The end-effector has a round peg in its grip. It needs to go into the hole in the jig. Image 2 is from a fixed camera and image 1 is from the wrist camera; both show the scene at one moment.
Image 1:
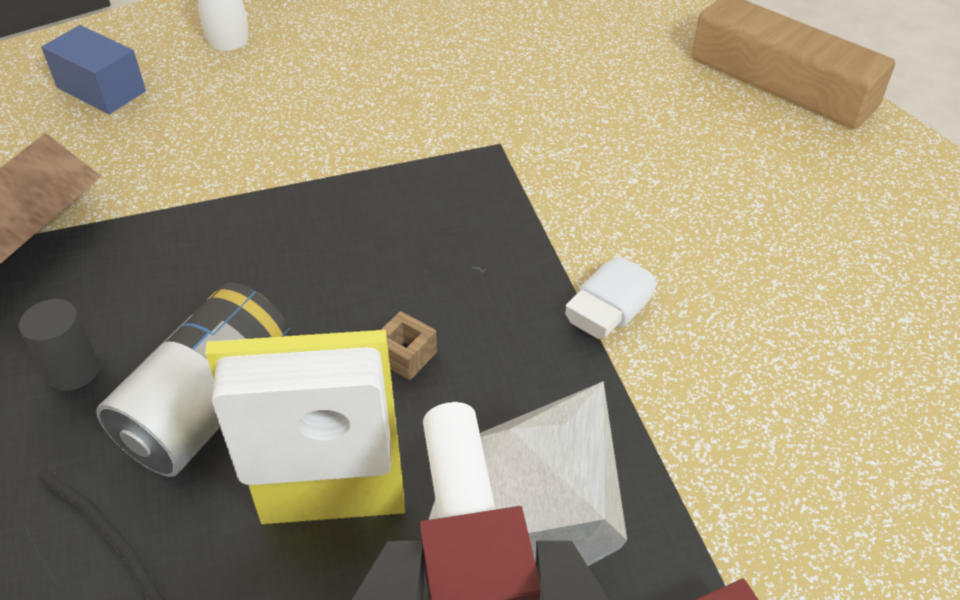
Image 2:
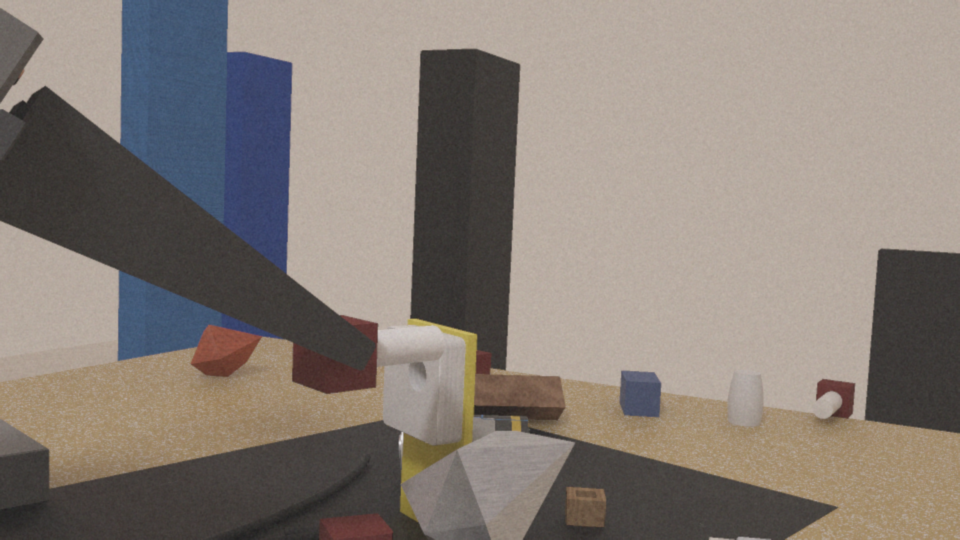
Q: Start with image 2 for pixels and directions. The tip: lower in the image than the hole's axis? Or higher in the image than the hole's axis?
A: higher
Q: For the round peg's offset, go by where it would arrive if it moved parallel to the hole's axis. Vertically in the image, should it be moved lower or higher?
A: Lower
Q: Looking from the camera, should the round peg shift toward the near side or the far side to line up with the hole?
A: Far side
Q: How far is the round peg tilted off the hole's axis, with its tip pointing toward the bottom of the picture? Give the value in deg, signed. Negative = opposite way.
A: -1
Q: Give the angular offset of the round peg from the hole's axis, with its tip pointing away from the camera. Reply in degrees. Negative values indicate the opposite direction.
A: 5
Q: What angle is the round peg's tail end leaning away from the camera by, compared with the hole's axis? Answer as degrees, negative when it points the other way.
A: -5
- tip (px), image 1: [449, 418]
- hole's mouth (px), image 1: [324, 425]
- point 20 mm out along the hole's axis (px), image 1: [322, 491]
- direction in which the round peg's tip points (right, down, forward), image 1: [-0.17, -0.73, 0.66]
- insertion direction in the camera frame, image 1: [-0.09, -0.73, 0.67]
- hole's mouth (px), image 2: [417, 374]
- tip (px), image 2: [433, 342]
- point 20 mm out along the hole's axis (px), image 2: [373, 378]
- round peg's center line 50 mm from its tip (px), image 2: [313, 354]
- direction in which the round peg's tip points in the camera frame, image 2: [0.75, -0.03, 0.66]
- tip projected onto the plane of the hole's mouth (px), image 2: [465, 340]
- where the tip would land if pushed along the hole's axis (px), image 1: [445, 372]
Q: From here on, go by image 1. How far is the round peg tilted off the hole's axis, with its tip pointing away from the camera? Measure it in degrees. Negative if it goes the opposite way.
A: 0
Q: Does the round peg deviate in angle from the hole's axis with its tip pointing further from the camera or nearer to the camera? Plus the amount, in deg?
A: 0°
